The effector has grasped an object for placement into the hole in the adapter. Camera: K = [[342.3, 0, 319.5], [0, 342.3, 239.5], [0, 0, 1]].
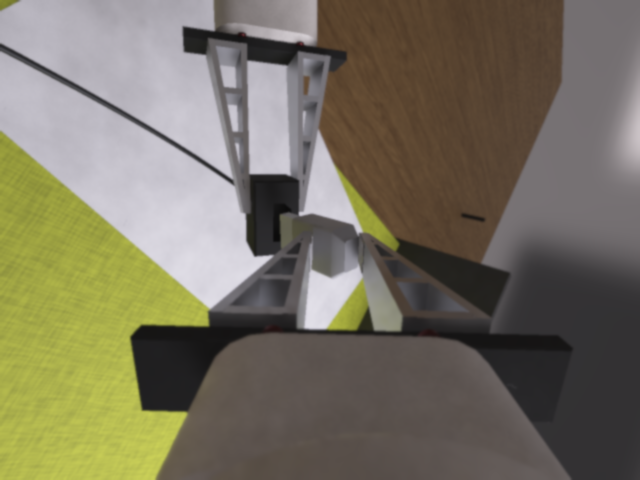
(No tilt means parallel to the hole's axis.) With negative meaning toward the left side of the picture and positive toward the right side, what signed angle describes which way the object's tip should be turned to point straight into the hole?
+24°

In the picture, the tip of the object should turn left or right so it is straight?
right

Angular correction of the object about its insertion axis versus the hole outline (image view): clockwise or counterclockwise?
clockwise

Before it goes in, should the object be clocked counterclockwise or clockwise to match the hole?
clockwise

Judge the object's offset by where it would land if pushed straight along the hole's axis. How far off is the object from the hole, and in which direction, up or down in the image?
3 mm down

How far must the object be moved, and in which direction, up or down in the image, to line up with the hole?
3 mm up

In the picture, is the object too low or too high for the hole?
It's too low in the picture.
